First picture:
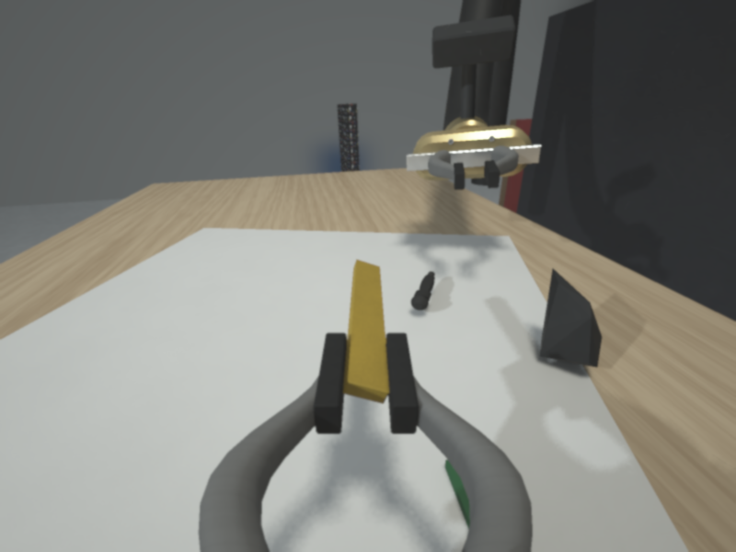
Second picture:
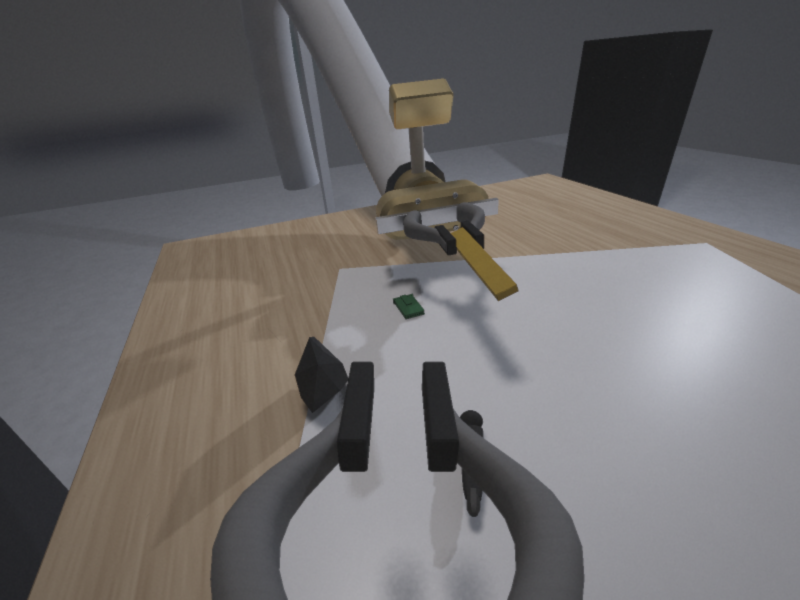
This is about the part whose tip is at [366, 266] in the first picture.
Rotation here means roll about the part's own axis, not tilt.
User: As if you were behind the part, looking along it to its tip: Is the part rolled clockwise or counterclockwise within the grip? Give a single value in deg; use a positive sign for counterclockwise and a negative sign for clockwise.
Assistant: -19
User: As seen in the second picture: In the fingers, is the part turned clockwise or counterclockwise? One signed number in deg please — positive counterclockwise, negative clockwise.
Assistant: 19
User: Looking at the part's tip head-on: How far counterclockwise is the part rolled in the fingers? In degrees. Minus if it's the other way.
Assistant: 19
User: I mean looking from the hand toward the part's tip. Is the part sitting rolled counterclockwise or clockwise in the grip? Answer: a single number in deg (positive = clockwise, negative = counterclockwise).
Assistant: 19
